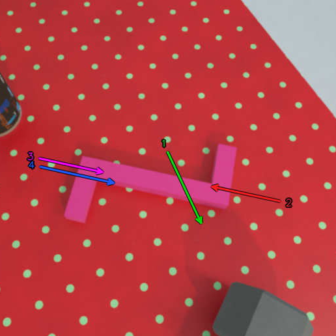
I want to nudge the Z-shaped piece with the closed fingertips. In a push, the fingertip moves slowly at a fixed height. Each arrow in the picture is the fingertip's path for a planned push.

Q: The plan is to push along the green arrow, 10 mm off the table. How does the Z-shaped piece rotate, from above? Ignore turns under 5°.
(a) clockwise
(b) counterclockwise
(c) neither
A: a

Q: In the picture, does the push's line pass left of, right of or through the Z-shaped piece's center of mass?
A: Right of it

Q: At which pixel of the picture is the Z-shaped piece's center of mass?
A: [153, 182]

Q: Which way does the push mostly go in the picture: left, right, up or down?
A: down

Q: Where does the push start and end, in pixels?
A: From [167, 152] to [201, 222]
